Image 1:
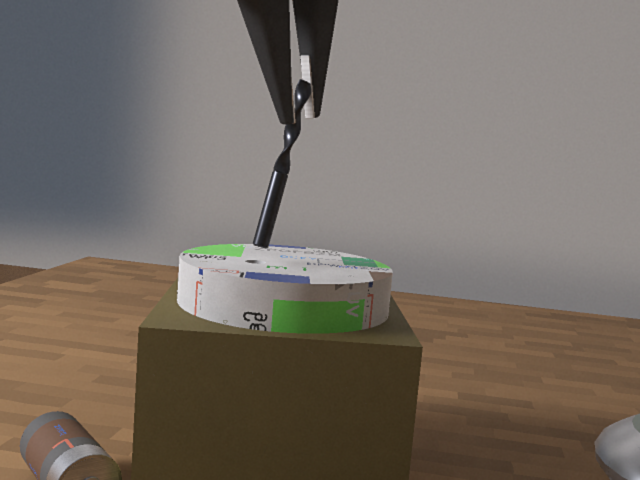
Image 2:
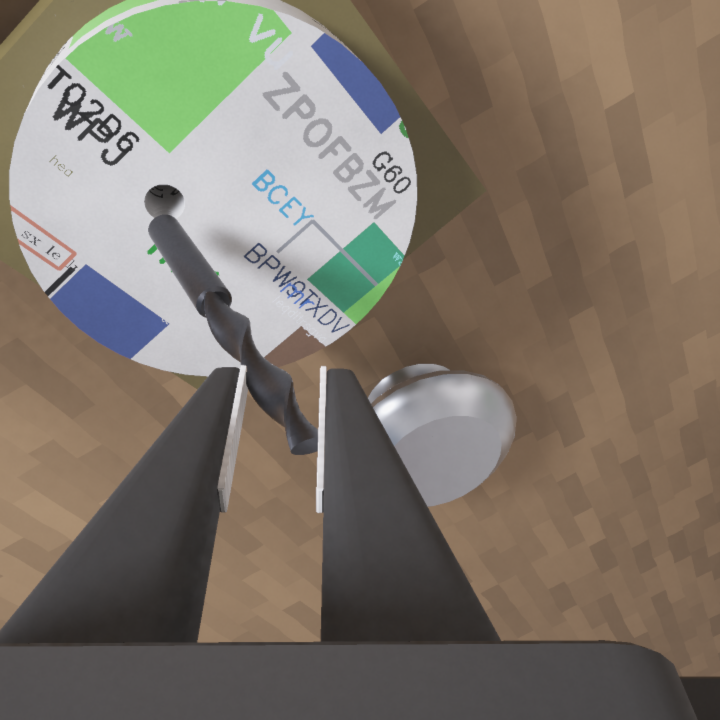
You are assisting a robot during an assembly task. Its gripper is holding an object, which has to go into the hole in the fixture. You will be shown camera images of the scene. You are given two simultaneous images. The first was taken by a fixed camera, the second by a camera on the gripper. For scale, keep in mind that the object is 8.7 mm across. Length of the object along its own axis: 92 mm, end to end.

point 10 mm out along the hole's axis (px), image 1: (256, 243)
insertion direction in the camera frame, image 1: [-0.08, 0.99, 0.14]
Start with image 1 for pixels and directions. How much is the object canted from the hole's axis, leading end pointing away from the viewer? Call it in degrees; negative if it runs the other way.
-10
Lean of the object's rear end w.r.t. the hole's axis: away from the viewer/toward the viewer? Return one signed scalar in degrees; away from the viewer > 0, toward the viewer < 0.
10
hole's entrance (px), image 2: (164, 202)
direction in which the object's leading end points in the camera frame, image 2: [-0.49, -0.56, 0.66]
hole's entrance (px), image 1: (255, 261)
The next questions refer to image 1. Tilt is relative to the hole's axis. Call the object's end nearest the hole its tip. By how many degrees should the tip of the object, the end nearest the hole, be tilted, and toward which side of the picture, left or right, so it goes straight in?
11° to the right
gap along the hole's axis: 8.6 mm
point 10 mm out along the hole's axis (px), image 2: (165, 218)
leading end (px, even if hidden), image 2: (163, 227)
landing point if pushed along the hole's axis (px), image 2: (162, 214)
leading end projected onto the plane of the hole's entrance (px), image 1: (258, 263)
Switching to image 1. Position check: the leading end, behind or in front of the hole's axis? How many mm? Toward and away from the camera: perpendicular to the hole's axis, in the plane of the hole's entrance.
in front, 3.1 mm
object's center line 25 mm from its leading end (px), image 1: (272, 201)
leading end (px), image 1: (259, 247)
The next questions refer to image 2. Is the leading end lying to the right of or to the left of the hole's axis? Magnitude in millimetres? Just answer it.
left, 0.7 mm
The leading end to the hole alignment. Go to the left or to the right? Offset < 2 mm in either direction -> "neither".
neither
